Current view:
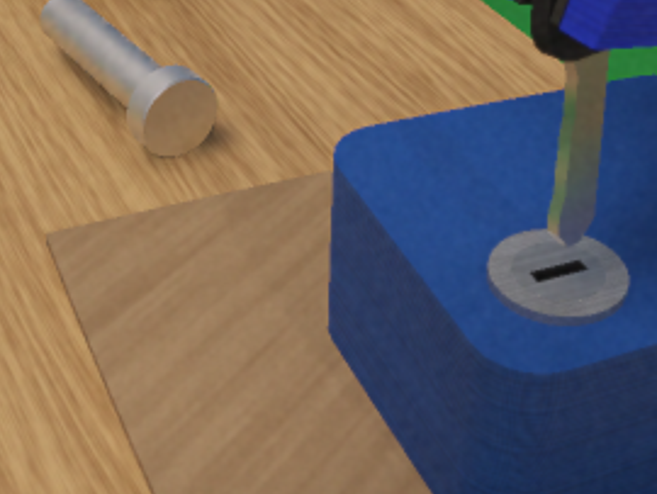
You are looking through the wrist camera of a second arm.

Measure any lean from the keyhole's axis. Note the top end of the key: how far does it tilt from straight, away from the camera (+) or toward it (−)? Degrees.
6°
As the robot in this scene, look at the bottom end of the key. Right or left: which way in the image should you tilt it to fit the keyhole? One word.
left
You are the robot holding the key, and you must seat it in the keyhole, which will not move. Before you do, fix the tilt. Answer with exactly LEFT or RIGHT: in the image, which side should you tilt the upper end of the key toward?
RIGHT
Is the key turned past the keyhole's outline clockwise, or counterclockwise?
counterclockwise
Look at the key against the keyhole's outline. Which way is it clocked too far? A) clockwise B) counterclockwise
B
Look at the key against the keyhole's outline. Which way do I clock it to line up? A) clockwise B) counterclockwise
A
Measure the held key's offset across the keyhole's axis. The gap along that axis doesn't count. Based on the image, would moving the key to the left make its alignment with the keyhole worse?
No
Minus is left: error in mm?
0.7 mm
